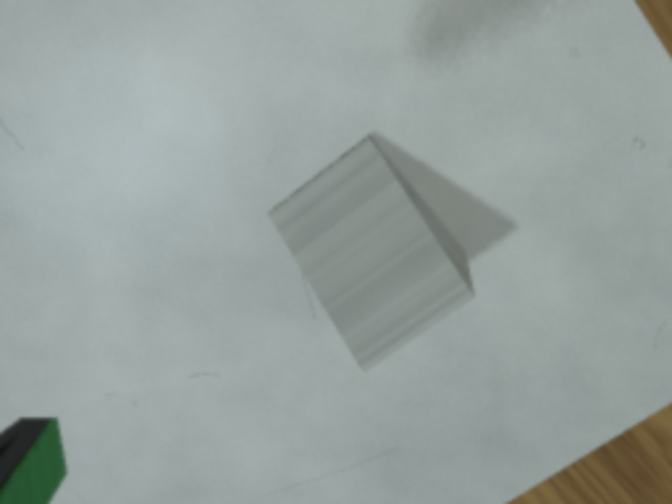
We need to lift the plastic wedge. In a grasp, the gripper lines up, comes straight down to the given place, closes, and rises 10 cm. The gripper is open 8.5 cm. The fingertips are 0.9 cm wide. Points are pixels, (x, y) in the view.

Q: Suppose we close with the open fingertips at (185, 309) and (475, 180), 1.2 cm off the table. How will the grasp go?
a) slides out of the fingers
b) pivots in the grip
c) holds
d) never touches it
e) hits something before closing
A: a
